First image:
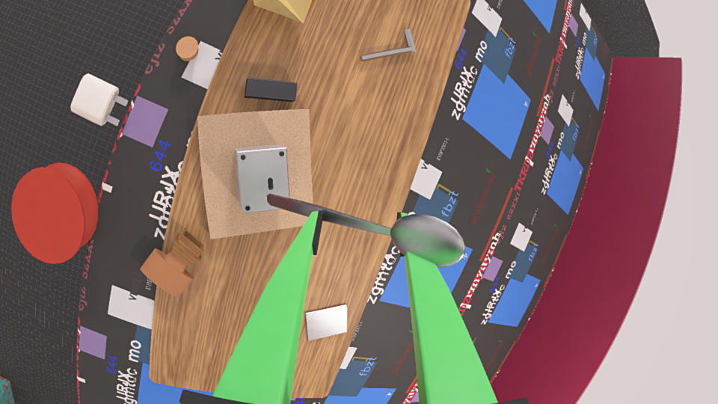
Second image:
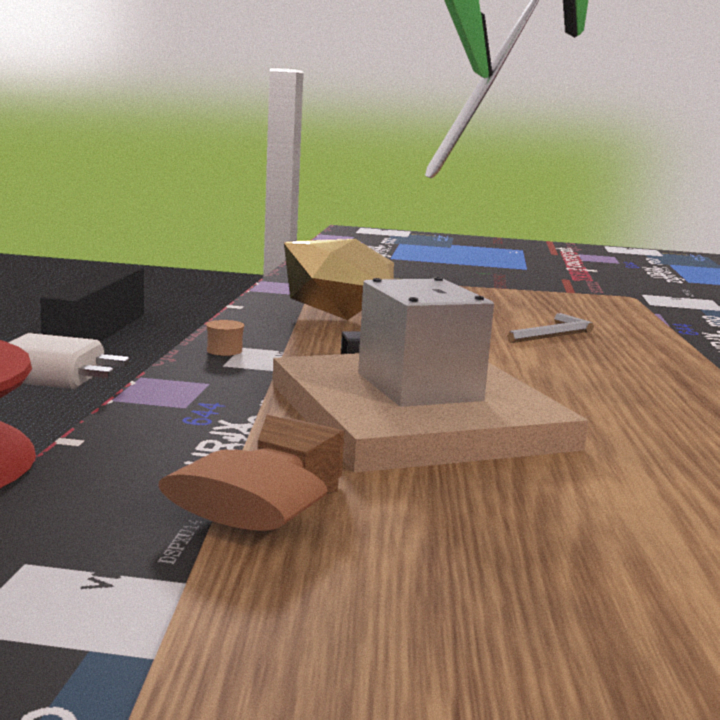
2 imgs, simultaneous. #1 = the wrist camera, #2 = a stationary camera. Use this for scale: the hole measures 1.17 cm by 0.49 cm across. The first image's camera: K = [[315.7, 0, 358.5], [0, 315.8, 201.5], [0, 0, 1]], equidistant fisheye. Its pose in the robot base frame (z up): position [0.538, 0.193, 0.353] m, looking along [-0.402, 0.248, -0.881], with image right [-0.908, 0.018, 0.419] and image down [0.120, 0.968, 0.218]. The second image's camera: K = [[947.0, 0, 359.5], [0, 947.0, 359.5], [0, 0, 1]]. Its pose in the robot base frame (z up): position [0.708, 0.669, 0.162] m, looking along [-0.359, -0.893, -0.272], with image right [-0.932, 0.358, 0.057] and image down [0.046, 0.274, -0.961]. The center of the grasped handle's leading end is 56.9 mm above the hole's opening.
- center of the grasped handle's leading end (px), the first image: (267, 198)
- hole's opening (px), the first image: (270, 183)
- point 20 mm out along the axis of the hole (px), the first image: (274, 187)
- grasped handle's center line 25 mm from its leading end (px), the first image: (290, 204)
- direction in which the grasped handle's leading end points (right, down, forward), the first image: [-0.81, -0.18, 0.56]
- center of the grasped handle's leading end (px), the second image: (428, 177)
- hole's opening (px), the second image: (439, 291)
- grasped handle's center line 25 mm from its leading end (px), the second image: (455, 132)
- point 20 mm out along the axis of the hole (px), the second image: (442, 252)
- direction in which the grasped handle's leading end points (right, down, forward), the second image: [-0.52, 0.85, 0.11]
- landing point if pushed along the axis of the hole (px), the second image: (419, 291)
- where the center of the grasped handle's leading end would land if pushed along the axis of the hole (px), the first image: (258, 185)

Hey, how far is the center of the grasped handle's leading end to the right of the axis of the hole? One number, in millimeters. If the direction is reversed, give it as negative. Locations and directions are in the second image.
-10

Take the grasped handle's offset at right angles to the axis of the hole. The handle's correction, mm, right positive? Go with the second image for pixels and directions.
10 mm

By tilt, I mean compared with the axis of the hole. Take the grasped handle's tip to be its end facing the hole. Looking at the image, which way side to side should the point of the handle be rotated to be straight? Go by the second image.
Right

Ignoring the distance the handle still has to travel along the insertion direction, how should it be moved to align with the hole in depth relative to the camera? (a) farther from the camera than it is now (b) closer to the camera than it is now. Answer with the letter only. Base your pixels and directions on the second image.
a

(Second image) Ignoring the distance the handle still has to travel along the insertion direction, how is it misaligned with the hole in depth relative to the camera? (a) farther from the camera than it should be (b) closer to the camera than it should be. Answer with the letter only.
b

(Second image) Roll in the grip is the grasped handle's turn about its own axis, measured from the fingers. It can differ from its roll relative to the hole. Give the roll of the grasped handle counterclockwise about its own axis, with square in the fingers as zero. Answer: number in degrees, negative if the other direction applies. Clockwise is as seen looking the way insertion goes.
1.1

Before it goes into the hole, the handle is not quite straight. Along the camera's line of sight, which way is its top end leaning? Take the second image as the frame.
Away from the camera

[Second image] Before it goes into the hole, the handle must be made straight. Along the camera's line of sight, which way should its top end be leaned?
Toward the camera

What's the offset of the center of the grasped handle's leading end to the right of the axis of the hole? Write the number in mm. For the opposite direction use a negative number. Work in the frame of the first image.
-11

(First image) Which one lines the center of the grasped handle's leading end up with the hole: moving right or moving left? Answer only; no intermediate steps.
right
